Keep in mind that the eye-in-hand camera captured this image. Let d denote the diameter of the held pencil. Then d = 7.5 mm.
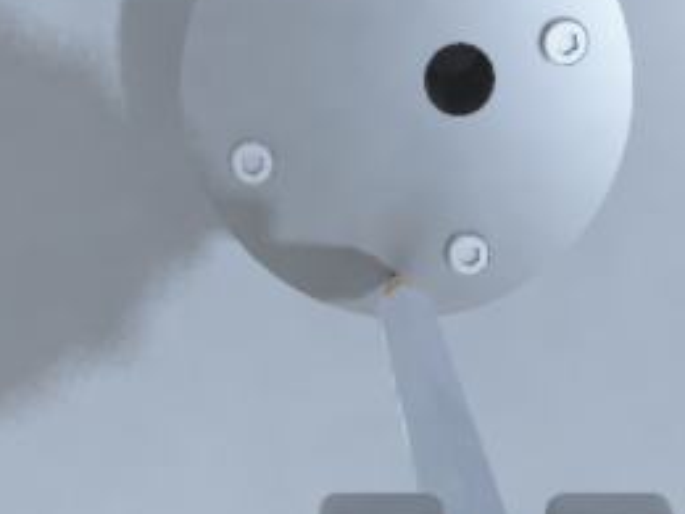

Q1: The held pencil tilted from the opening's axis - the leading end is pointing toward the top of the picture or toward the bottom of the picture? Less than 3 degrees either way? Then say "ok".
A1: ok

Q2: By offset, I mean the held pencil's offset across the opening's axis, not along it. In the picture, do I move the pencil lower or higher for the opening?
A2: Move it higher in the picture.

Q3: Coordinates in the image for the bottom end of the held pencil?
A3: (394, 275)

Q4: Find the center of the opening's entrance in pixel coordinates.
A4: (459, 80)

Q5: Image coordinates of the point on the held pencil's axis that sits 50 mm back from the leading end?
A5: (429, 399)

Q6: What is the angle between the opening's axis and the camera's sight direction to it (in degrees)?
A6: 9 degrees

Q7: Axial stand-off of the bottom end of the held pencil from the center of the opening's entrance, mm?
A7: Can't tell exactly when looking along the axis: about 0 to 17 mm. A look from the side would settle it.

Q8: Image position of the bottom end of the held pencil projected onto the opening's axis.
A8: (459, 80)

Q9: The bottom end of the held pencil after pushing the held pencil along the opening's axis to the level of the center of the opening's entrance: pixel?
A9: (394, 275)

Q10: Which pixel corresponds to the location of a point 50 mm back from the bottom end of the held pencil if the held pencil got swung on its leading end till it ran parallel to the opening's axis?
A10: (394, 411)

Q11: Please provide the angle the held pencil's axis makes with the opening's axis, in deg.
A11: 5 degrees
